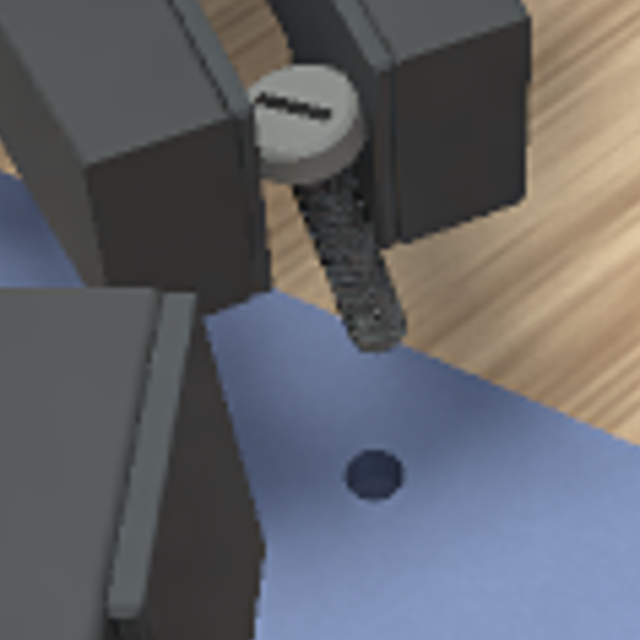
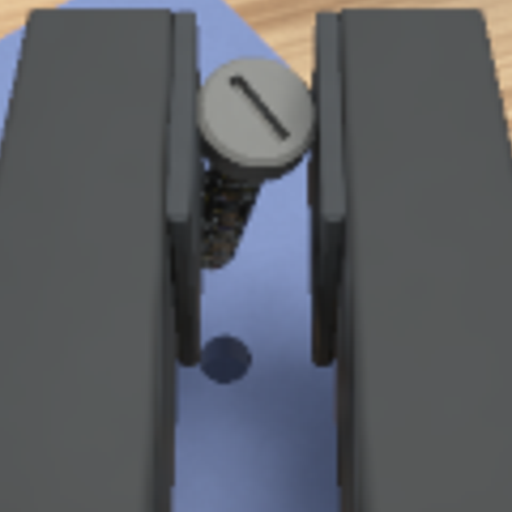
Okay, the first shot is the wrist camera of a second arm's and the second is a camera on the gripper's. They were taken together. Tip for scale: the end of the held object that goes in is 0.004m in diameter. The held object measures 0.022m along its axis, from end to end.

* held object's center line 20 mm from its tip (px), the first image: [303, 132]
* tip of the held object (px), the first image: [379, 331]
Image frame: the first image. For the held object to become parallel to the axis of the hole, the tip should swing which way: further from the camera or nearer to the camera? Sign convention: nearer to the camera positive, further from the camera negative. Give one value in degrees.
-4
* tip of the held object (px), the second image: [209, 246]
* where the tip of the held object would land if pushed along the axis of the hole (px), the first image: [385, 471]
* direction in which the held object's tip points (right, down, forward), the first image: [0.11, 0.59, 0.80]
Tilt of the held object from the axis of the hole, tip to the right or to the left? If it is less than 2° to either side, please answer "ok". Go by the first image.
right
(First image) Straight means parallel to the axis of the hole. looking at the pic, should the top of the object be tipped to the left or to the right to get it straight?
right
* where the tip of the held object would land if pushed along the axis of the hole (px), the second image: [214, 358]
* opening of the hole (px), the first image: [374, 475]
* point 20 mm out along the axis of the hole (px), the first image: [366, 320]
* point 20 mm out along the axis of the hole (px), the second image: [220, 234]
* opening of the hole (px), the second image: [225, 359]
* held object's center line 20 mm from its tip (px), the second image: [252, 124]
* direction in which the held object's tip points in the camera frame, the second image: [-0.16, 0.49, 0.86]
